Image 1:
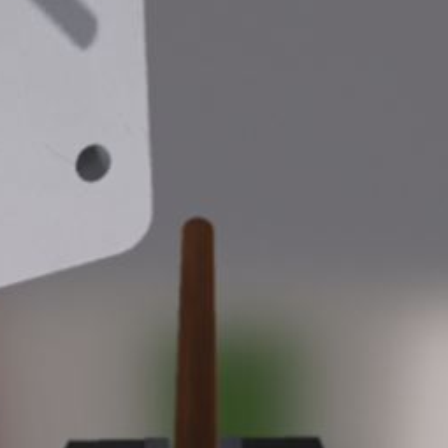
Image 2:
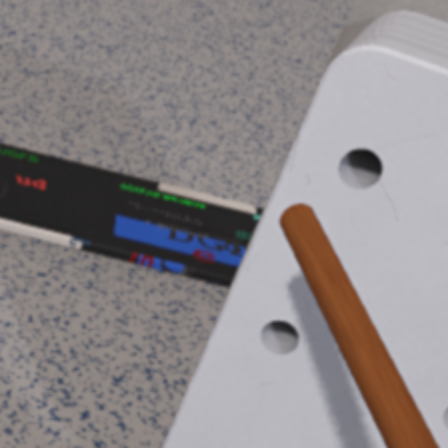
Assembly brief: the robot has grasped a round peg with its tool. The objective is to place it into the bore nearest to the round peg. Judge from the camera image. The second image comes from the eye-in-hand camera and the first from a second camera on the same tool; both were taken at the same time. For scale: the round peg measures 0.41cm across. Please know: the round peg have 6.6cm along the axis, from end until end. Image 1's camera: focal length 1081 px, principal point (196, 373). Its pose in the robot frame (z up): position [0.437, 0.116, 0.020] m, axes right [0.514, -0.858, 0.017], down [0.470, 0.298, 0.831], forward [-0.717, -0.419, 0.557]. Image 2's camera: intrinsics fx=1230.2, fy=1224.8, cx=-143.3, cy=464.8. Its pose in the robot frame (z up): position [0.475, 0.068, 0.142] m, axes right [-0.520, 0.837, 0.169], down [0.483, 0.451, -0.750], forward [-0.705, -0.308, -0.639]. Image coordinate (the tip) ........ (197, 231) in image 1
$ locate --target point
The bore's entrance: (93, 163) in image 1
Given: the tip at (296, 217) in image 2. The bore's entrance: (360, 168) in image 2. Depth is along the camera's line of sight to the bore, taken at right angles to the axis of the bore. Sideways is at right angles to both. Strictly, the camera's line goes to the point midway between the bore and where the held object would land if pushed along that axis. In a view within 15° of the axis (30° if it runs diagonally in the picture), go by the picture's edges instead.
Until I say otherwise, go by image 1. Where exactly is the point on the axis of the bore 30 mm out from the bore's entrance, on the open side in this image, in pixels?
(204, 246)

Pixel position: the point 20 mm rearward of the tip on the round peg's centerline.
(197, 310)

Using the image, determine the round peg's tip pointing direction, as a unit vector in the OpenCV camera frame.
[0.01, -0.54, 0.84]

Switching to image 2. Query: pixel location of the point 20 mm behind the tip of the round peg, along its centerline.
(344, 312)

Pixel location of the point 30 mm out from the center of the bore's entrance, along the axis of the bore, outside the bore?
(299, 250)

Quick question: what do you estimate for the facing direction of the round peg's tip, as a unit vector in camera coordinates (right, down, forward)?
[0.01, -0.66, 0.75]

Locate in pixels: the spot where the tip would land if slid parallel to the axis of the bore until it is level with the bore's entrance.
(345, 154)

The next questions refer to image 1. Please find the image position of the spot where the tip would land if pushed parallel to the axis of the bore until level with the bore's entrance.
(109, 166)

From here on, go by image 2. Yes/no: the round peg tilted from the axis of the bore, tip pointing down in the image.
no

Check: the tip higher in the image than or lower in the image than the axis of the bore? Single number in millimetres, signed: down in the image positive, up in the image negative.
-1.5

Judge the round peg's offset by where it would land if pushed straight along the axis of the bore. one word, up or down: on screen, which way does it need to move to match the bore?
down

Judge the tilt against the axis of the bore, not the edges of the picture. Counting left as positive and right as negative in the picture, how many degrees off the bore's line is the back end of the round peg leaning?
-30.3°

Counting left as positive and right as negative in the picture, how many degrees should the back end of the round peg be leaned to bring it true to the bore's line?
30.3°
